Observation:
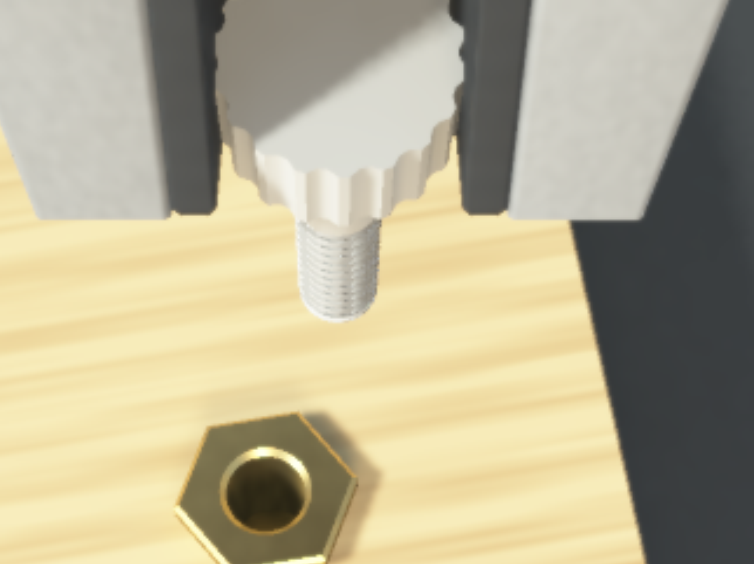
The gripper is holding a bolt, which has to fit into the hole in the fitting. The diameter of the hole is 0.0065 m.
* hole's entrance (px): [265, 491]
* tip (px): [338, 287]
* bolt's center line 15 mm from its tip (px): [338, 128]
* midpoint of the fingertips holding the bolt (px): [339, 123]
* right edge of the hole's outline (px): [305, 488]
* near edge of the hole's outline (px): [267, 529]
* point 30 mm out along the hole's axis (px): [237, 279]
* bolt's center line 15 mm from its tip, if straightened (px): [337, 118]
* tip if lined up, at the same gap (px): [241, 313]
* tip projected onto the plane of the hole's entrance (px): [338, 470]
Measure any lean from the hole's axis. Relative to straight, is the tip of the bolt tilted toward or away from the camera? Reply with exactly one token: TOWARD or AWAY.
AWAY
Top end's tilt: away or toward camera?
toward
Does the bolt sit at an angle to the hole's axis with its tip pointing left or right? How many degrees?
0 degrees
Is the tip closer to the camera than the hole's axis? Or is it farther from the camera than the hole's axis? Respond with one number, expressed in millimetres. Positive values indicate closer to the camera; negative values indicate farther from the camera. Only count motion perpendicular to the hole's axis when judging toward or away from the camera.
-1.4
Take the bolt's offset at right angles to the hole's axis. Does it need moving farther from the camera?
No.
